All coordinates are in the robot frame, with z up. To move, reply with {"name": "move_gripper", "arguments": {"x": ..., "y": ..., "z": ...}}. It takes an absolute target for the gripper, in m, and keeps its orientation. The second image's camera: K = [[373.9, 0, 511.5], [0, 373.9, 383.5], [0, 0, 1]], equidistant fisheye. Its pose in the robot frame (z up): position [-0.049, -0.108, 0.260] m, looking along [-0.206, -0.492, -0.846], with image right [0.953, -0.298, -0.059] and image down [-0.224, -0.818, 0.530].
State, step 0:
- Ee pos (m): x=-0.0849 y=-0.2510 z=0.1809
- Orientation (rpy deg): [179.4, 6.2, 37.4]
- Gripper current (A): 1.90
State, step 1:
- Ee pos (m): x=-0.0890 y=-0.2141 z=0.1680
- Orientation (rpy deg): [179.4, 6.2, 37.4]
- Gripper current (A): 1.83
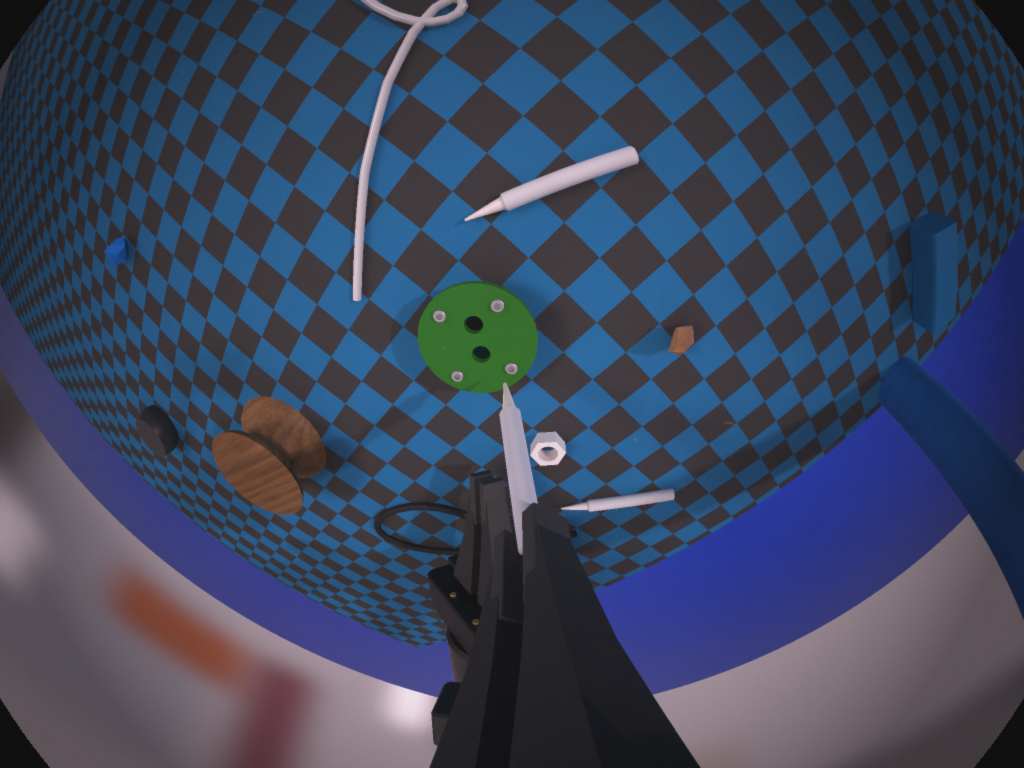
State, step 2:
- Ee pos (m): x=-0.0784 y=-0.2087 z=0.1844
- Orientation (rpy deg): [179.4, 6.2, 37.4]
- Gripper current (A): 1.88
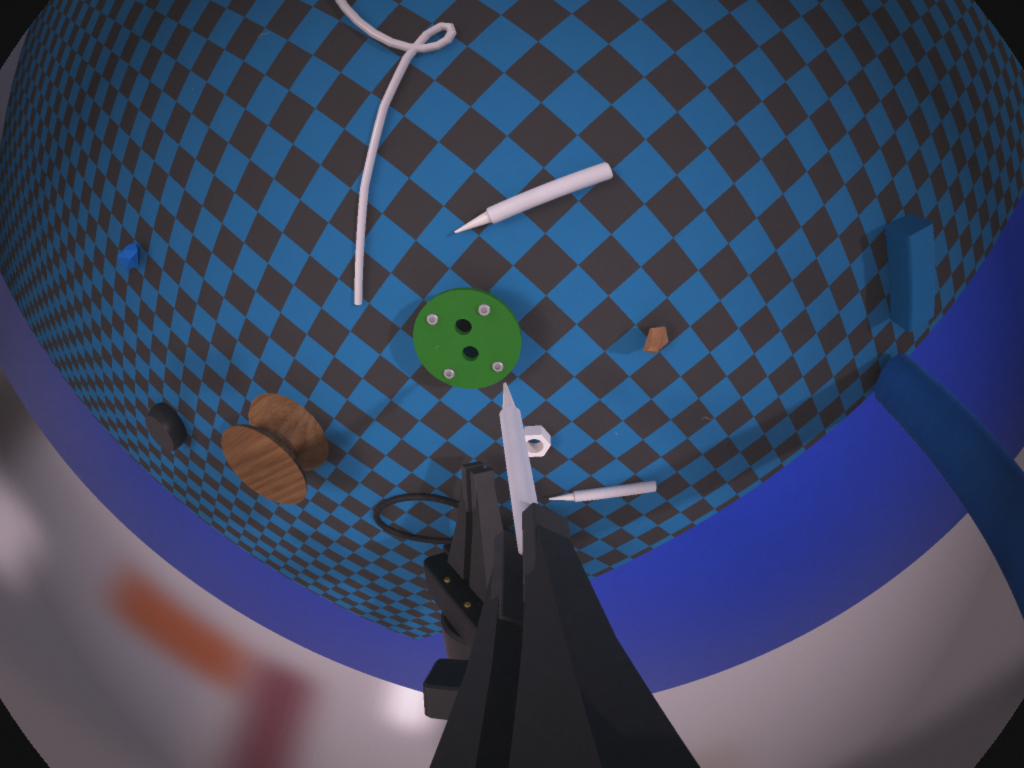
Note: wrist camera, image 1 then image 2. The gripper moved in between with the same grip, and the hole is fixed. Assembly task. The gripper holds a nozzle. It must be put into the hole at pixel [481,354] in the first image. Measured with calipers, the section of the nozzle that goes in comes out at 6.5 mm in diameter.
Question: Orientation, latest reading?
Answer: [179.4, 6.2, 37.4]
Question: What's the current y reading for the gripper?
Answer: -0.2087
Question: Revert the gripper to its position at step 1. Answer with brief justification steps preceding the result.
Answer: Now at x=-0.0784 y=-0.2087 z=0.1844
Move by x=-0.0106 y=-0.0054 z=-0.0164
x: -0.0784 - 0.0106 = -0.0890
y: -0.2087 - 0.0054 = -0.2141
z: 0.1844 - 0.0164 = 0.1680
=> {"name": "move_gripper", "arguments": {"x": -0.0890, "y": -0.2141, "z": 0.1680}}
